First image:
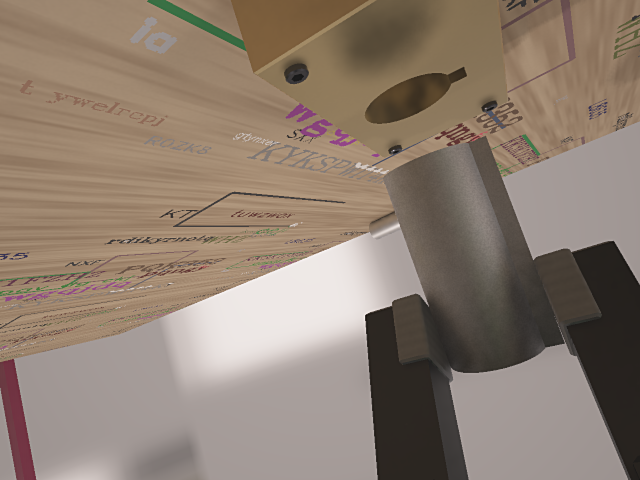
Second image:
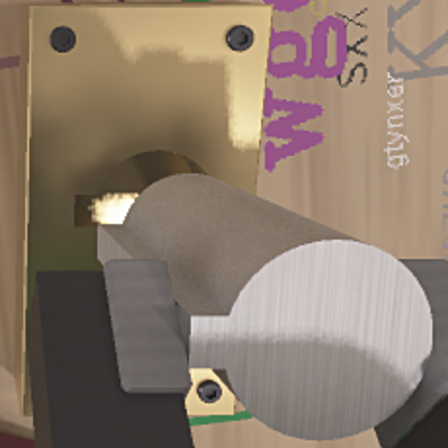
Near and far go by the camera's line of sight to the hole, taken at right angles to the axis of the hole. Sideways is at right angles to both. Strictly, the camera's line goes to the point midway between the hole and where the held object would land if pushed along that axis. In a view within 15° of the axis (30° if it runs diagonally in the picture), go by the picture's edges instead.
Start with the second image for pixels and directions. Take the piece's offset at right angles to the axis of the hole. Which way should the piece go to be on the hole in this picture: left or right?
left
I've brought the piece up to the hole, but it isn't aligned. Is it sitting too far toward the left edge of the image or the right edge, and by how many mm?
The right edge, 0.9 mm
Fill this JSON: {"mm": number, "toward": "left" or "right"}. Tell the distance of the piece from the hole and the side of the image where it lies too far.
{"mm": 0.9, "toward": "right"}
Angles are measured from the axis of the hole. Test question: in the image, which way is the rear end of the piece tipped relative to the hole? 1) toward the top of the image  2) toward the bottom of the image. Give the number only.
1
